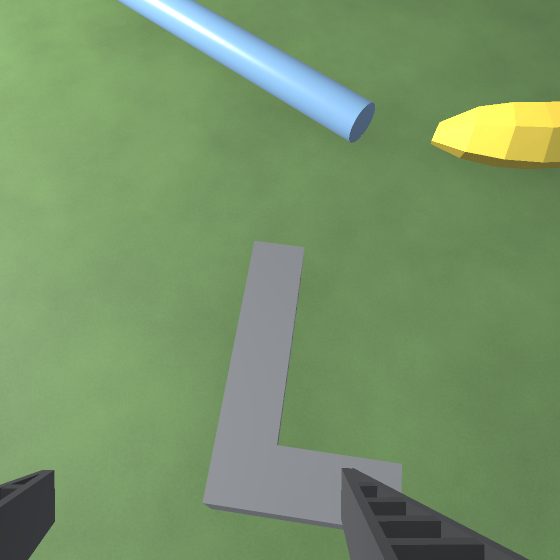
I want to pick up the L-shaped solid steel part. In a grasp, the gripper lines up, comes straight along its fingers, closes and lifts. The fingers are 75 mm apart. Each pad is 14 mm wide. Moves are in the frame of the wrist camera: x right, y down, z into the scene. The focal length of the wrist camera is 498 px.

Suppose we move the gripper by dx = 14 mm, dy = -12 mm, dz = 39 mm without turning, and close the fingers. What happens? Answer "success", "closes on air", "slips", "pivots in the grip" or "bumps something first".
success

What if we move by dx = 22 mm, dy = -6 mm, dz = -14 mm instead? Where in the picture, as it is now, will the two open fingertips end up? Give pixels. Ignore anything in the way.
(121, 493) and (440, 491)
